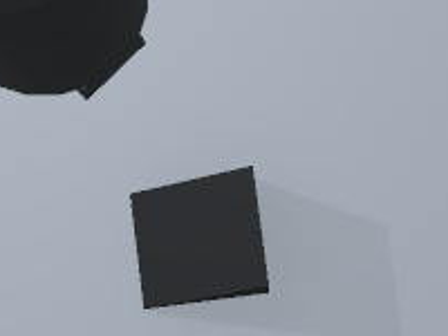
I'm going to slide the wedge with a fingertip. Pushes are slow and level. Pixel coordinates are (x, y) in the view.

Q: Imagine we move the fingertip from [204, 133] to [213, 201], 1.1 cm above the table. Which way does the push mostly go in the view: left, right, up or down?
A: down

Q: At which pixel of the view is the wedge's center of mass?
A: [215, 238]

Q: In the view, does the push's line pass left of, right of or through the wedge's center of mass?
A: Through it

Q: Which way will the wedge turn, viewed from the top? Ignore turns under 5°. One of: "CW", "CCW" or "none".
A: none
